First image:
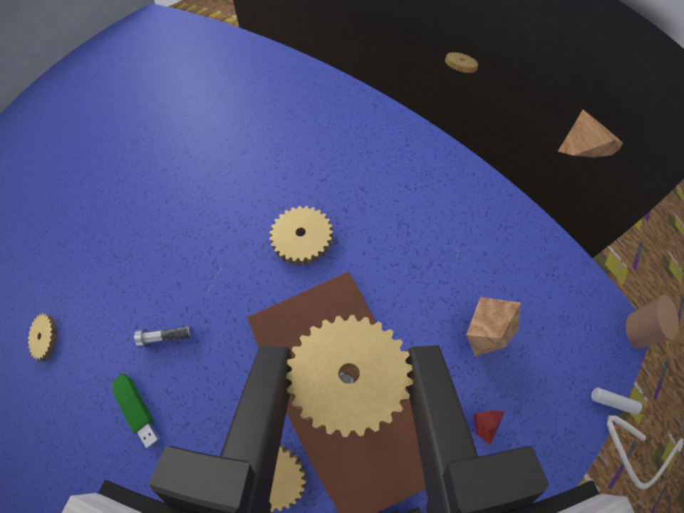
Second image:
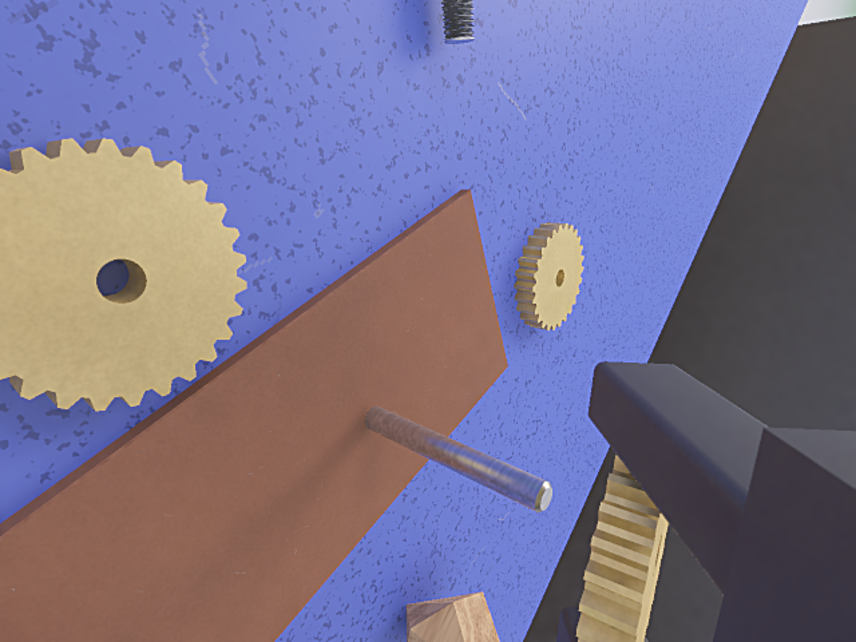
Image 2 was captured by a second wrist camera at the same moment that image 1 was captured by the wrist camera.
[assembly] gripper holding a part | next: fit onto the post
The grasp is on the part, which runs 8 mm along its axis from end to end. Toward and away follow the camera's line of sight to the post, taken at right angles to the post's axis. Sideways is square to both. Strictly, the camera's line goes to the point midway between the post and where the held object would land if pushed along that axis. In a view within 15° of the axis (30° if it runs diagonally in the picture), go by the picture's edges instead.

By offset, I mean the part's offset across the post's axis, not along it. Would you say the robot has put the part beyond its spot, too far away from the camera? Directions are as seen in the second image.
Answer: Yes
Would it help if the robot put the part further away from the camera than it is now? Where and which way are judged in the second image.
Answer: No
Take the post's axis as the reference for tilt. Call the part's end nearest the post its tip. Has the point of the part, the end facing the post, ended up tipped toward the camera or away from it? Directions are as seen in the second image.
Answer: Toward the camera
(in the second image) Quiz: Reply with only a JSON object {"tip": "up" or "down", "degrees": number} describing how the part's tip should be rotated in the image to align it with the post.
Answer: {"tip": "up", "degrees": 5.8}
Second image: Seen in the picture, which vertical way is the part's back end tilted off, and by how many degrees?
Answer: Up, 5.8°
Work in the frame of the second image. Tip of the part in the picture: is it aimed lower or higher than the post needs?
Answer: lower
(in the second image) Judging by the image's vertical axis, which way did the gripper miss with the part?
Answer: Down
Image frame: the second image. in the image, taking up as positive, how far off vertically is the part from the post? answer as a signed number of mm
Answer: -1 mm
